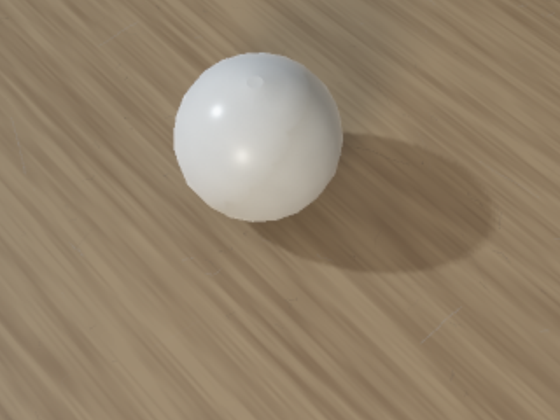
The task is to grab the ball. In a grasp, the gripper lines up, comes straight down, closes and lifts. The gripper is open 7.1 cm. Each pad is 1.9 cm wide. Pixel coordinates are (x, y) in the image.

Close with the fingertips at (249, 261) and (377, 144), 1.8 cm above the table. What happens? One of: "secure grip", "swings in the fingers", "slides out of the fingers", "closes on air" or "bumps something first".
slides out of the fingers
